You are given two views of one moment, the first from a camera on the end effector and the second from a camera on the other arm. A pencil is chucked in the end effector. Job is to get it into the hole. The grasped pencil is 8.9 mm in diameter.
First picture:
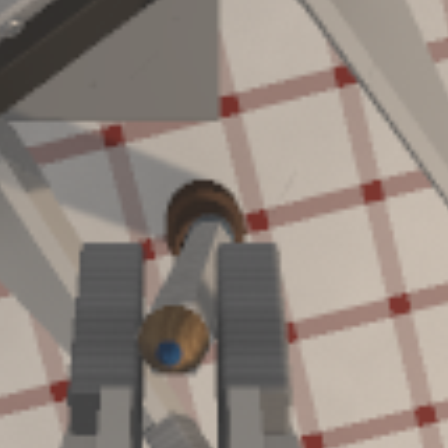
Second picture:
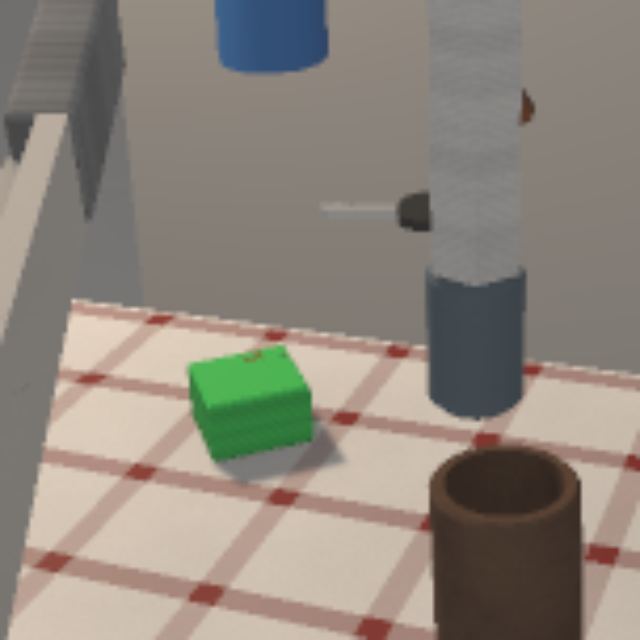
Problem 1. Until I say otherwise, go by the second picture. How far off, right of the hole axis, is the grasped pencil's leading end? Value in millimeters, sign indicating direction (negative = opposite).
-2.4
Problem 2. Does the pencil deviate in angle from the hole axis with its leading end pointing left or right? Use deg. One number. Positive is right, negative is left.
-2
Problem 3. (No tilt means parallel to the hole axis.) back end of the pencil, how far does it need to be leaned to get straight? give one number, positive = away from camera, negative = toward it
+3°
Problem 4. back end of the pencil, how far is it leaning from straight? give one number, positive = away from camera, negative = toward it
-3°
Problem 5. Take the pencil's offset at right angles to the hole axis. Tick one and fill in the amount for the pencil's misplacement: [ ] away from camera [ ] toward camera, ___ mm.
Toward camera, 3.4 mm
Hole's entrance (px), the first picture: (208, 251)
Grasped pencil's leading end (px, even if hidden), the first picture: (210, 236)
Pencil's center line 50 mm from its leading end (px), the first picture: (201, 264)
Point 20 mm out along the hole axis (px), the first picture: (210, 264)
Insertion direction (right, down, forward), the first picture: [0.00, -0.17, 0.99]
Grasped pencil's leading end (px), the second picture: (475, 399)
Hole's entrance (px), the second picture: (504, 481)
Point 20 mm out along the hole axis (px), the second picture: (498, 290)
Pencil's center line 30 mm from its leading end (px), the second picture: (475, 92)
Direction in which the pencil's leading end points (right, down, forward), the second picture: [0.02, 0.95, 0.31]
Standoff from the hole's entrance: 10.7 mm
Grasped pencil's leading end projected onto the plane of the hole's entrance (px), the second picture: (479, 502)
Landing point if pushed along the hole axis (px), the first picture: (209, 231)
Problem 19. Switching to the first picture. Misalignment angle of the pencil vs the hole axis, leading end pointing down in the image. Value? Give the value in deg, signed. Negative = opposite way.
+1
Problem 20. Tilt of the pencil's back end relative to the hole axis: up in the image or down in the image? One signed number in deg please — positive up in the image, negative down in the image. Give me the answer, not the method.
+1
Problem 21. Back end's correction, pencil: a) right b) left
a
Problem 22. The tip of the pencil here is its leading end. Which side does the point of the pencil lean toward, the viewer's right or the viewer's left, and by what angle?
The viewer's right, 3°
